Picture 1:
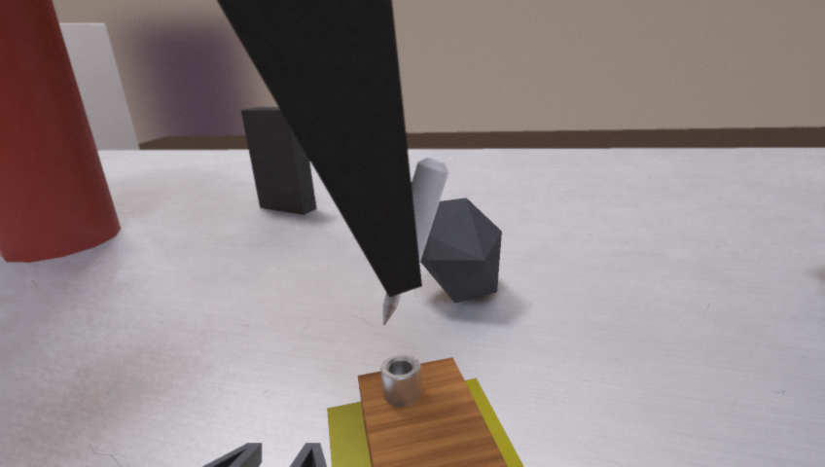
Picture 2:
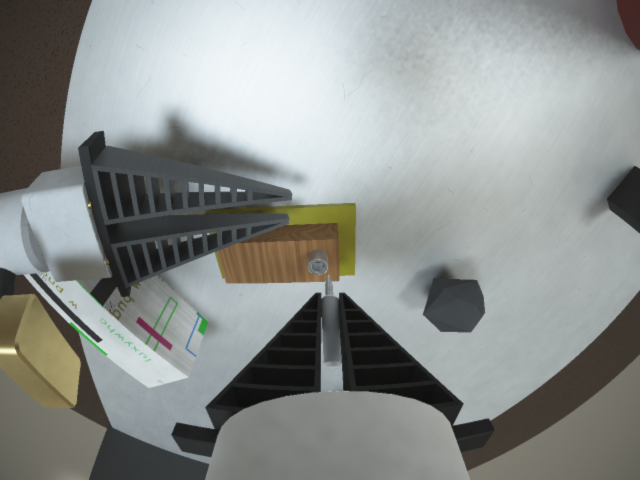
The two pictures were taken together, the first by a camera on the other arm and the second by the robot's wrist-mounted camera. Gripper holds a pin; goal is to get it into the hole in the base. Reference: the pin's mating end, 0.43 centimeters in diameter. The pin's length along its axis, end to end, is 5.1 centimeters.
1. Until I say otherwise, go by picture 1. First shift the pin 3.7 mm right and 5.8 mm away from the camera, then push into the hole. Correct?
No. That move goes the wrong way. Swing the pin's rear end 21.3° left and 4.2° towards the camera, pivoting on its tip. Move the pin 3.7 mm right and 5.8 mm towards the camera. Then push it straight in.
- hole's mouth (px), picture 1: (400, 365)
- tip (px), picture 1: (383, 325)
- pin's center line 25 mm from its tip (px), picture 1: (407, 248)
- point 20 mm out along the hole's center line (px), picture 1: (394, 306)
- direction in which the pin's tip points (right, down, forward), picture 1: [-0.29, 0.92, 0.25]
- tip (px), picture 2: (328, 274)
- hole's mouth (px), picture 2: (317, 267)
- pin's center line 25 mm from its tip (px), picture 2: (330, 317)
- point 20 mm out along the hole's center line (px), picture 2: (317, 290)
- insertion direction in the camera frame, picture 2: [0.00, -0.54, 0.84]
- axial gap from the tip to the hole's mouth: 10.9 mm
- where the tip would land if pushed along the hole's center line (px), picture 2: (328, 262)
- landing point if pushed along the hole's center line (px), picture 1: (387, 355)
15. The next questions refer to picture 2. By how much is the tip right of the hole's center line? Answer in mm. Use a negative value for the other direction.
6.0
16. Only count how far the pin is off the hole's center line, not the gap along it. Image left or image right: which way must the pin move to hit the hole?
Image left
